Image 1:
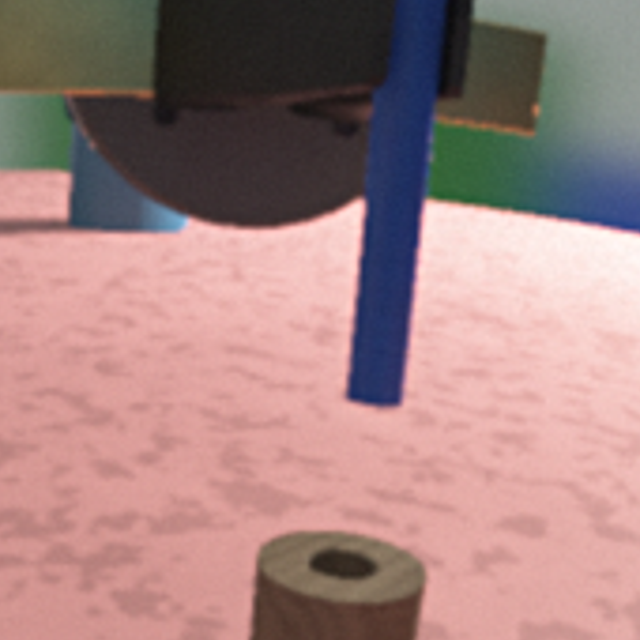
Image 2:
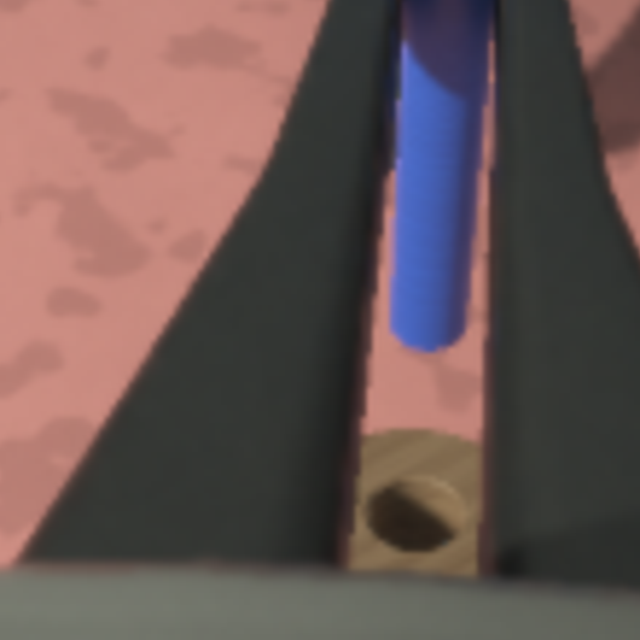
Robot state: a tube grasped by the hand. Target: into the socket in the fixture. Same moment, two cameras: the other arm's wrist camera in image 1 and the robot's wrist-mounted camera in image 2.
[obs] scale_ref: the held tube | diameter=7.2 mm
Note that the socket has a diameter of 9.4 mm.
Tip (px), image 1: (374, 400)
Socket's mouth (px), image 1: (342, 563)
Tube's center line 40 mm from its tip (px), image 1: (406, 78)
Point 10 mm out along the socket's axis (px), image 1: (351, 495)
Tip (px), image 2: (428, 322)
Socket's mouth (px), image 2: (415, 513)
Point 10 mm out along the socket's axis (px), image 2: (419, 453)
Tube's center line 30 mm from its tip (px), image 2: (444, 90)
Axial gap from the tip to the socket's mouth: 24.4 mm
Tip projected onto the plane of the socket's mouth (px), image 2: (418, 480)
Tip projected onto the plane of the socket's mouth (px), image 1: (350, 577)

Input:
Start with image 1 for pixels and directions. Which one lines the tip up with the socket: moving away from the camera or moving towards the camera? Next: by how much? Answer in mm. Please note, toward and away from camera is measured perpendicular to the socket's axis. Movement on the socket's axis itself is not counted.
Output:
Away, 4.3 mm

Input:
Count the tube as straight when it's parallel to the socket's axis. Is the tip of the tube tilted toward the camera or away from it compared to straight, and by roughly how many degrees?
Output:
Toward the camera, 3°

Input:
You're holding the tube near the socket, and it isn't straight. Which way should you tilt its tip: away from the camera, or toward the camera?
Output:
away

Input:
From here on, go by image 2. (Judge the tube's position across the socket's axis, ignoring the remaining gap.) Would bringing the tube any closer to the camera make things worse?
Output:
No

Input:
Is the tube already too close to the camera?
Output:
No
